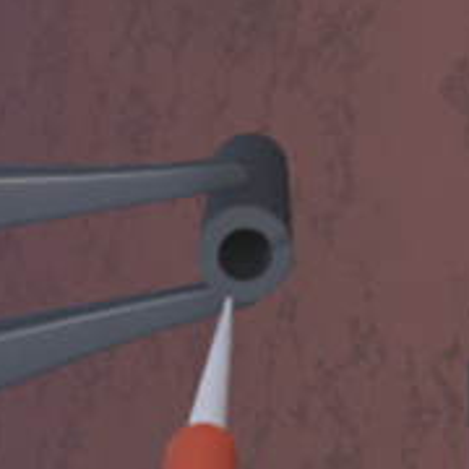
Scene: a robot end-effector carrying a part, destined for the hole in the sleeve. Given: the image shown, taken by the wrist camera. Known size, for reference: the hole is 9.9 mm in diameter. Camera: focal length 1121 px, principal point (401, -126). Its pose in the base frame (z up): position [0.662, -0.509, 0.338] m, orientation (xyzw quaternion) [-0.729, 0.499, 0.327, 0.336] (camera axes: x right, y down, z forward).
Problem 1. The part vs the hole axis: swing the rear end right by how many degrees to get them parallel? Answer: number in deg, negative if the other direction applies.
2.1

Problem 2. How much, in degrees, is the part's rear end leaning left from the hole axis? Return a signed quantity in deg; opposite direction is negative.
2.1

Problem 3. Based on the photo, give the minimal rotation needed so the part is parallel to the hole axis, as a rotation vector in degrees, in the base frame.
[2, 0, 0]

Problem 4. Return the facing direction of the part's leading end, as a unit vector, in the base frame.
[-0.15, 0.86, -0.49]

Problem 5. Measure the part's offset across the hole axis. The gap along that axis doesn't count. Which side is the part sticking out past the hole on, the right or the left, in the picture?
left

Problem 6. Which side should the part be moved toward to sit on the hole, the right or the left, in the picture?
right

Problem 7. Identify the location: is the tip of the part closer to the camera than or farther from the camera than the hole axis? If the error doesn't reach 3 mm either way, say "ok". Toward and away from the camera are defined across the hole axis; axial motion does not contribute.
ok

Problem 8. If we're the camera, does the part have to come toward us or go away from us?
toward us
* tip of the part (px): (229, 300)
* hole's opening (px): (245, 254)
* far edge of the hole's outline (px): (243, 281)
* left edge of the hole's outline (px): (217, 253)
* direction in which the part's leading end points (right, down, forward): [-0.08, -0.01, 1.00]
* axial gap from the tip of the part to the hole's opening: 1.68 cm
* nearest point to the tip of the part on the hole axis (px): (243, 290)
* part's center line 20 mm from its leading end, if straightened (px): (225, 353)
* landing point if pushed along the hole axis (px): (232, 264)
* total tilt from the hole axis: 2.1°
